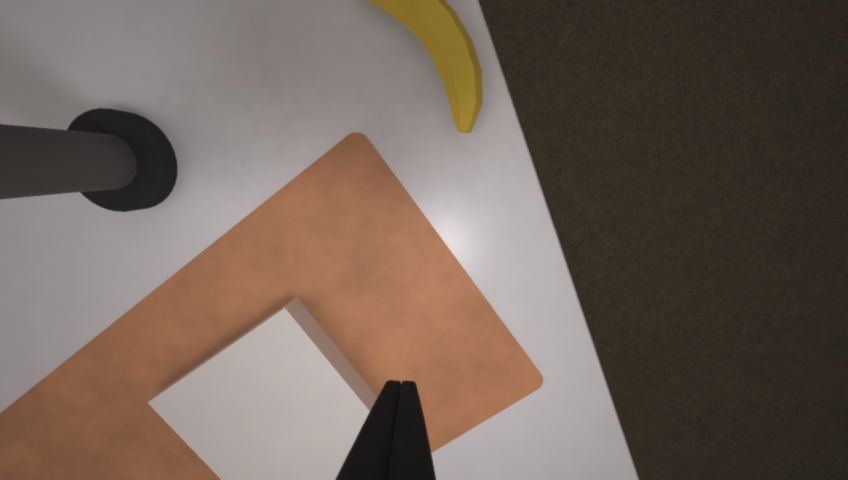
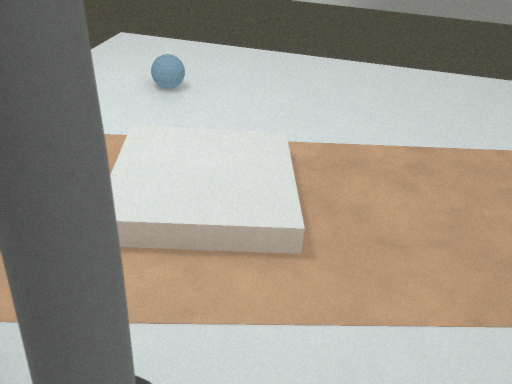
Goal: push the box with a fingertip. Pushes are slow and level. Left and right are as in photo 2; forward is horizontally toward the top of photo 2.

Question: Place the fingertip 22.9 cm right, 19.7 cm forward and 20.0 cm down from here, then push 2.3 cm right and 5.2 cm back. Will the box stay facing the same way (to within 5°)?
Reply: No
